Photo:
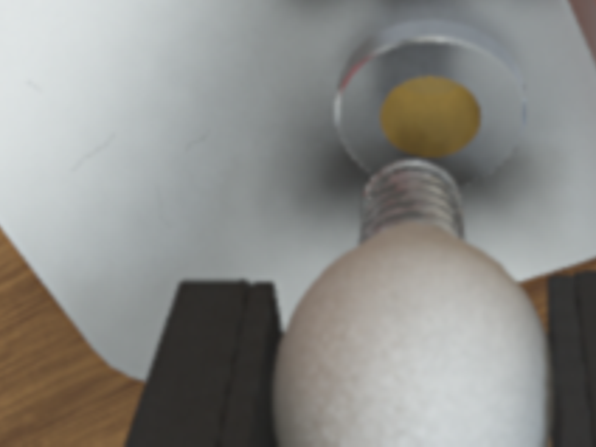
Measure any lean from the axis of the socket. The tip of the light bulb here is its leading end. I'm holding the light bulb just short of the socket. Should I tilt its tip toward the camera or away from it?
Toward the camera.
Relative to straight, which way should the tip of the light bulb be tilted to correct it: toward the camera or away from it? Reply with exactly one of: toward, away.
toward
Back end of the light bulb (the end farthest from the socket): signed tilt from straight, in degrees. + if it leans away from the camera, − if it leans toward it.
-9°
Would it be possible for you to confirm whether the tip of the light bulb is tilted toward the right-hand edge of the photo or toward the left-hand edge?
It is tilted toward the left-hand edge.
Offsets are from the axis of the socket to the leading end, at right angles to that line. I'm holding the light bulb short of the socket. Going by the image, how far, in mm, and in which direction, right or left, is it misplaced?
2 mm, left
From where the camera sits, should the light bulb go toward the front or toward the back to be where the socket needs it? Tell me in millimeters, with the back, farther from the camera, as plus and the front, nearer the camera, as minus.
-5 mm
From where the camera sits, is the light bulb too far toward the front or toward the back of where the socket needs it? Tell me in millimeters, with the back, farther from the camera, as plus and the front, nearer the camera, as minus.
+5 mm
